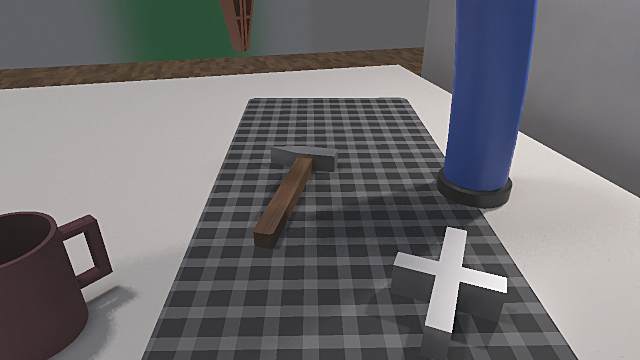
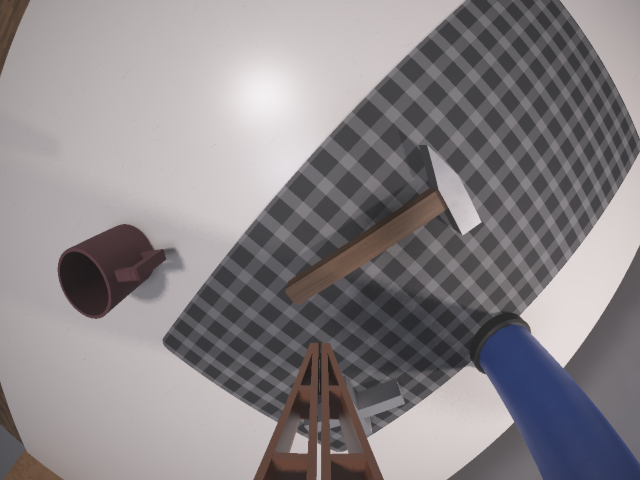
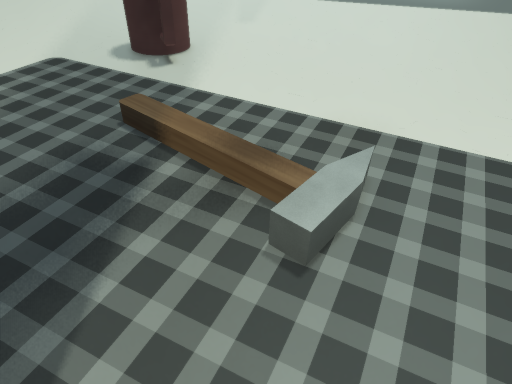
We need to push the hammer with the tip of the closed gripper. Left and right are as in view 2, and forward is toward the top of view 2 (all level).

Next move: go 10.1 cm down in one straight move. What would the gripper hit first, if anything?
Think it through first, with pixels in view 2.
Path of the gripper's tip: (320, 355) to (320, 270)
Height above the table: 18.6 cm to 8.6 cm
Nothing is in the way.
Answer: Nothing
